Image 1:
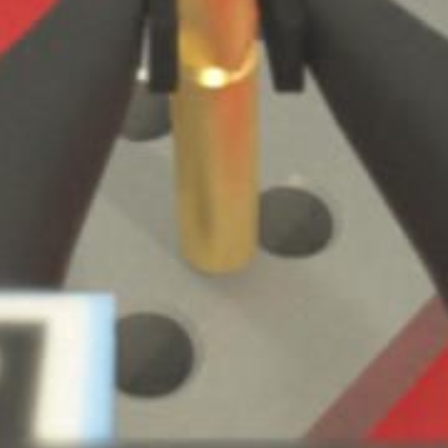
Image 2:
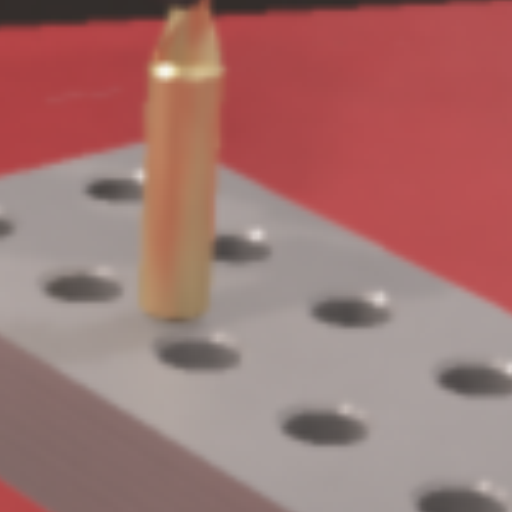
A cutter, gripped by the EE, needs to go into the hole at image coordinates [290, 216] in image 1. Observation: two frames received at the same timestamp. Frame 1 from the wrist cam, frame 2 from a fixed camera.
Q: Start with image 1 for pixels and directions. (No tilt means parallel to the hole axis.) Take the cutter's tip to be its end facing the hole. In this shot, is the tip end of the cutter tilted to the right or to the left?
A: It's tilted to the right.
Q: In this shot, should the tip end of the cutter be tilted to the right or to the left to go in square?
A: It should be tilted to the left.
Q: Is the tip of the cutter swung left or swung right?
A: It's swung right.
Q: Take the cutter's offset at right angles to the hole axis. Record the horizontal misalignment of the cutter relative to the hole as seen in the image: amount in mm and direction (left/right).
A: 8.1 mm left
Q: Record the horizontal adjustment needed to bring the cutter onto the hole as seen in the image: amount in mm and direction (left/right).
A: 8.1 mm right
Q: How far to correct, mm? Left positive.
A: -8.1 mm
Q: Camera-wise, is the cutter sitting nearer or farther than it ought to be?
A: nearer
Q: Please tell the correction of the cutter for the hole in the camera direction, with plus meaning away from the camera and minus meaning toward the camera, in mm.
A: +6.4 mm
